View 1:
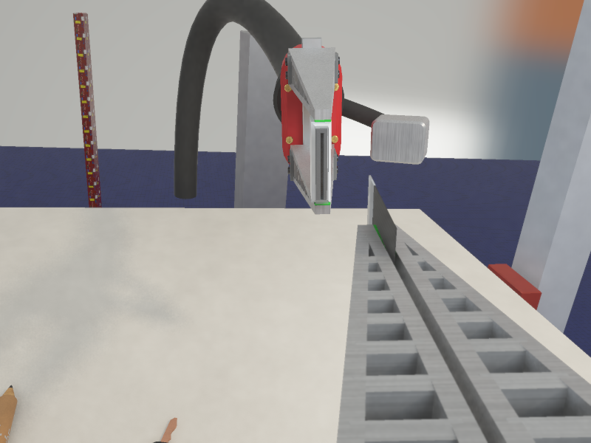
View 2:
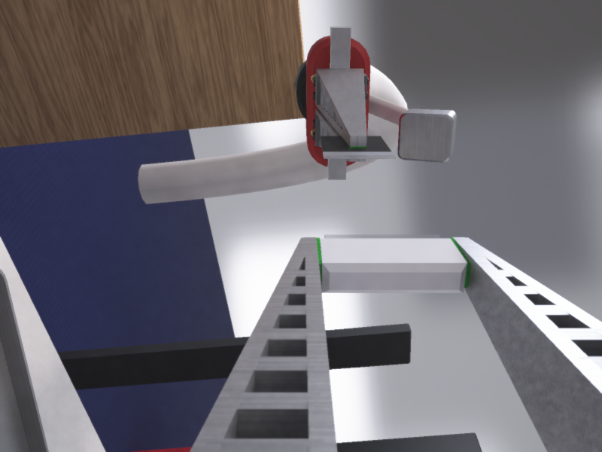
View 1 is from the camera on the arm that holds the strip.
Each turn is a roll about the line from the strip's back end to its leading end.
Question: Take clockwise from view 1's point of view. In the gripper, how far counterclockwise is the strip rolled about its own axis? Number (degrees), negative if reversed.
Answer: 0
